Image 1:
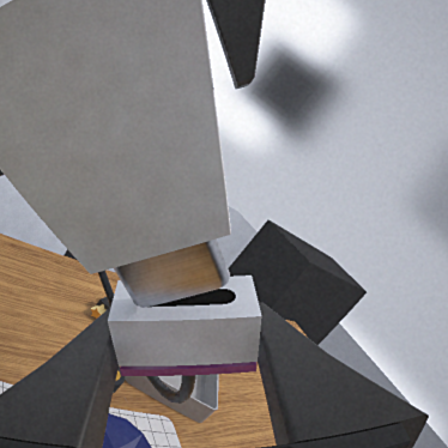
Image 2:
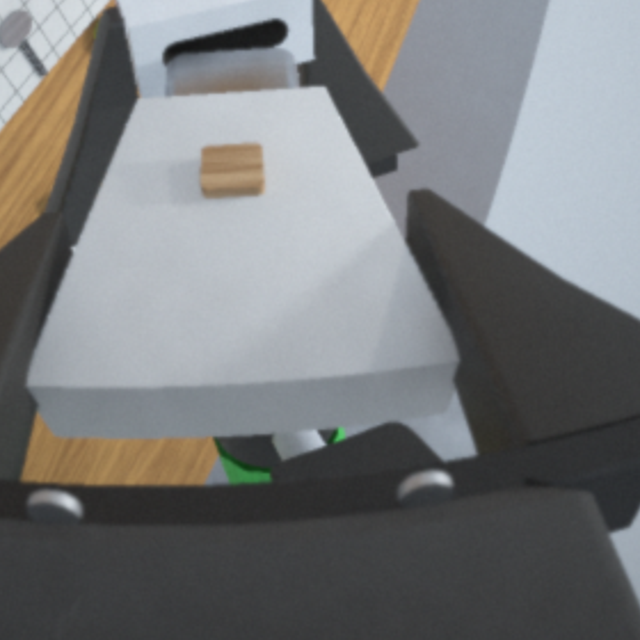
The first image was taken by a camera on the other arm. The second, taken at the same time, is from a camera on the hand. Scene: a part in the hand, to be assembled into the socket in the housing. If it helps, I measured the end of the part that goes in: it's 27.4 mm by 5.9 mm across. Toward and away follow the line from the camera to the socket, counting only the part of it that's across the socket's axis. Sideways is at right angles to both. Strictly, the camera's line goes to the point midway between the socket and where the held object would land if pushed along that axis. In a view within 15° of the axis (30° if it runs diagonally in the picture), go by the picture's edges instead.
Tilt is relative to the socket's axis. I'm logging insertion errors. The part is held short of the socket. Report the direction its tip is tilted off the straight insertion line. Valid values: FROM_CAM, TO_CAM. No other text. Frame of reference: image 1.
FROM_CAM

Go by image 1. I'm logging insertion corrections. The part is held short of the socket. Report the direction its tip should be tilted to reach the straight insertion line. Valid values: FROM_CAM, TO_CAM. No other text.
TO_CAM

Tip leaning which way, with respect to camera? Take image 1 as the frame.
Away from the camera.

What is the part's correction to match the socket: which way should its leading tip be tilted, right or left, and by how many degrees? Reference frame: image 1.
Left, 17 degrees

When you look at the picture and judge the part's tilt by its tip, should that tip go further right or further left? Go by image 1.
The tip should go further left.

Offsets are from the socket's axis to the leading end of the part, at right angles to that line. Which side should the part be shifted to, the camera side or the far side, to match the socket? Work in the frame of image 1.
The far side, 2.0 mm.

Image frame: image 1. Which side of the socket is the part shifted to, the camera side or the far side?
The camera side, 2.0 mm.

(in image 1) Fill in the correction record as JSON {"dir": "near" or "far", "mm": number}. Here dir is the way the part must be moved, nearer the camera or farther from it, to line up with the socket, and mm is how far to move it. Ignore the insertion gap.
{"dir": "far", "mm": 2.0}
